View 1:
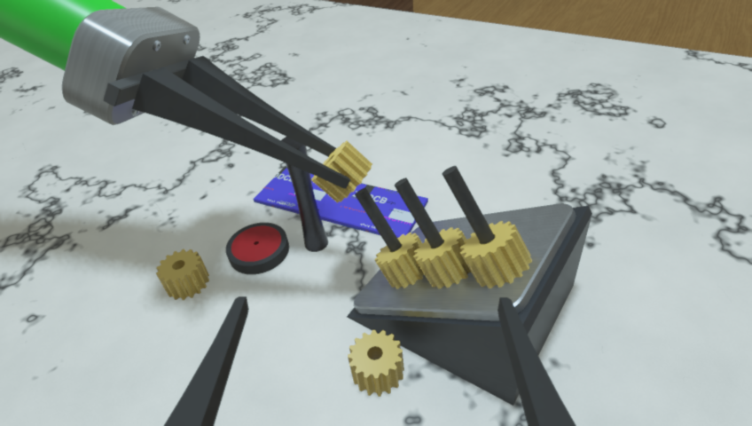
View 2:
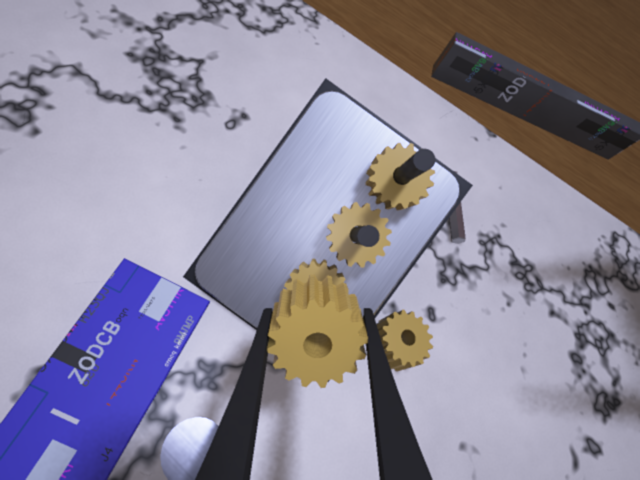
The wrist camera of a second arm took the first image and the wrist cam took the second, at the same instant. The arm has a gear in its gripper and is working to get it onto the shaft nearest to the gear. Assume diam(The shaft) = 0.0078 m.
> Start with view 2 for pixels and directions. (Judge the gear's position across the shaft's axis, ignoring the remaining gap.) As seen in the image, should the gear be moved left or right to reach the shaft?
Left
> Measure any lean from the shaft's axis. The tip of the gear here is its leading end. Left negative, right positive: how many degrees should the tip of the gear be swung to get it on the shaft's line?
2°
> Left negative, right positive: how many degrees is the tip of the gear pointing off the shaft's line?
-2°
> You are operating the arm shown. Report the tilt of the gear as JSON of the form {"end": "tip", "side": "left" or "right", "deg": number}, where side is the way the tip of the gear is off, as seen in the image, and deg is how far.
{"end": "tip", "side": "left", "deg": 2}
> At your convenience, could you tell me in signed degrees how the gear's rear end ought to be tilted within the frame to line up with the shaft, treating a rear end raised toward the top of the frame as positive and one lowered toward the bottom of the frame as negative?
+16°
